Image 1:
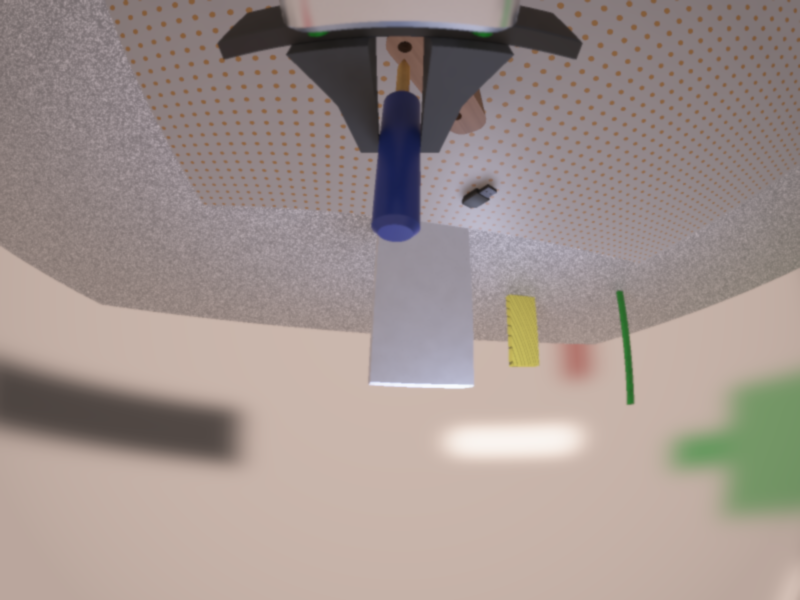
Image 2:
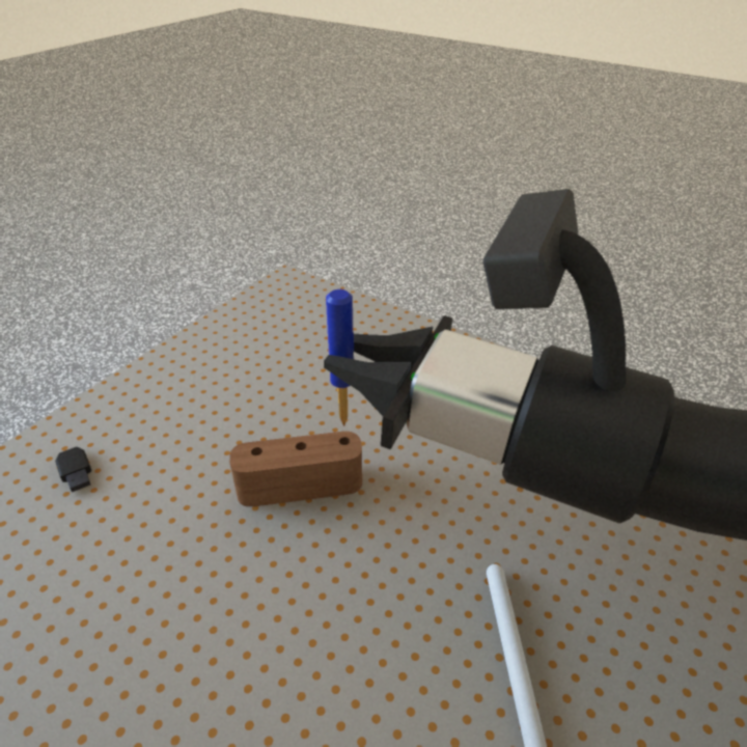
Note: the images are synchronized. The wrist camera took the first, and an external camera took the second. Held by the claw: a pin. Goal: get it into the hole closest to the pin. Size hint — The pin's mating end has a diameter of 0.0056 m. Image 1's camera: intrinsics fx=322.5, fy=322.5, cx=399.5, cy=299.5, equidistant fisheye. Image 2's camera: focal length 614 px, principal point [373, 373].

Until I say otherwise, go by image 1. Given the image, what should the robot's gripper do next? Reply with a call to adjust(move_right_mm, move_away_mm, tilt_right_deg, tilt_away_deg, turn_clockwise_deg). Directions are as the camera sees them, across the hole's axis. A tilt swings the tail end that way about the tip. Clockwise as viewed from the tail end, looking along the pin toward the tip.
adjust(0.0, 0.1, 0, 0, 0)
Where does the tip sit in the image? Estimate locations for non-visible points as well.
[404, 59]
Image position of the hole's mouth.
[404, 47]
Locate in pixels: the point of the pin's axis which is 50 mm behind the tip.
[400, 126]
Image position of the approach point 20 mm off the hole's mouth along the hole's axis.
[403, 66]
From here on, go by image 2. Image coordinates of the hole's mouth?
[344, 441]
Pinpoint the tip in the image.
[344, 425]
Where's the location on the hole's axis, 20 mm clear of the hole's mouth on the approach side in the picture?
[343, 417]
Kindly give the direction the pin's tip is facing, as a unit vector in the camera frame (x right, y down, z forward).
[0.00, 0.77, 0.64]
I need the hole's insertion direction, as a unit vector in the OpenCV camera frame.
[0.00, 0.77, 0.64]
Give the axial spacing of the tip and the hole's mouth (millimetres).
13 mm
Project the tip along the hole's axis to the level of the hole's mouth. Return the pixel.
[344, 441]
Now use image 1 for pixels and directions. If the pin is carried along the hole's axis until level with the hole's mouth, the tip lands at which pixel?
[404, 47]
